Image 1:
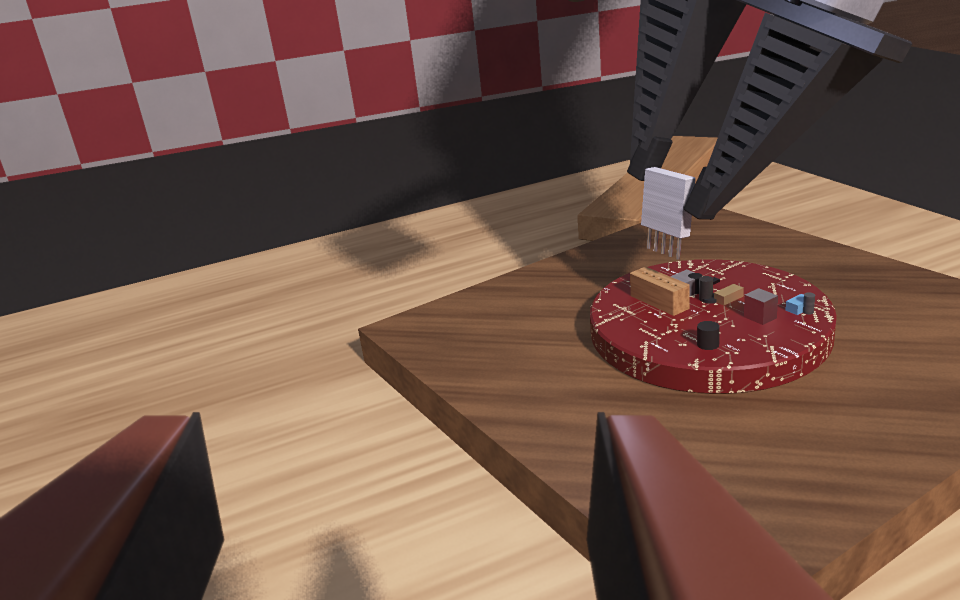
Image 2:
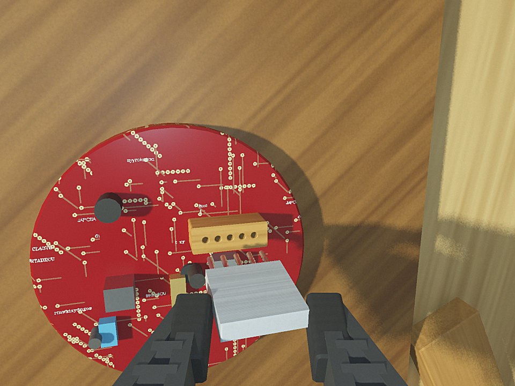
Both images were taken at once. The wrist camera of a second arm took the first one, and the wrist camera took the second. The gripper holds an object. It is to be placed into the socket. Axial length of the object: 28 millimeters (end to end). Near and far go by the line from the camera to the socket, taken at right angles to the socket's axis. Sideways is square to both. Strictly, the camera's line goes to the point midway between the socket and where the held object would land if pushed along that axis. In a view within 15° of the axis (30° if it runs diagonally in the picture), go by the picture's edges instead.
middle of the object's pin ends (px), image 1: (662, 253)
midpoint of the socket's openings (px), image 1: (659, 278)
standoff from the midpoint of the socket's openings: 9.3 mm
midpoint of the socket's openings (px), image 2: (230, 237)
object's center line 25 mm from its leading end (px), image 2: (262, 316)
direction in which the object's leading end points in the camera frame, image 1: [0.00, 0.93, 0.37]
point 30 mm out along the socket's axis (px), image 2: (258, 286)
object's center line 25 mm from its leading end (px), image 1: (669, 181)
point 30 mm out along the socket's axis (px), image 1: (657, 197)
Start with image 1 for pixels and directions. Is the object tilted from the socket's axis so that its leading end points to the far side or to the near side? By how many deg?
near side, 6 degrees
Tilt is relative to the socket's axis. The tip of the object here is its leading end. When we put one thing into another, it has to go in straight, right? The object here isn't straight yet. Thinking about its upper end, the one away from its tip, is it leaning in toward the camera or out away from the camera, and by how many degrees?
Out away from the camera, 6 degrees.
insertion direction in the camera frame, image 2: [-0.26, -0.24, 0.94]
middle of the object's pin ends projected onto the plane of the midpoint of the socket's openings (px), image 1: (663, 277)
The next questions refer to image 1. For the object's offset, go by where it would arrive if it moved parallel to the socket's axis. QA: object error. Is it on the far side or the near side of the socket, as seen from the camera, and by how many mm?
Far side, 0.7 mm
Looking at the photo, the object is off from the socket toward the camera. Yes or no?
No
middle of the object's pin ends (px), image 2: (235, 255)
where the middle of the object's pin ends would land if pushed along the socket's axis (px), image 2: (229, 242)
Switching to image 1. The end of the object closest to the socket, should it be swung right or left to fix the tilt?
It should be swung right.
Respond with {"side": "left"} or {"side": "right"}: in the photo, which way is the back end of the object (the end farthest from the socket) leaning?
{"side": "right"}
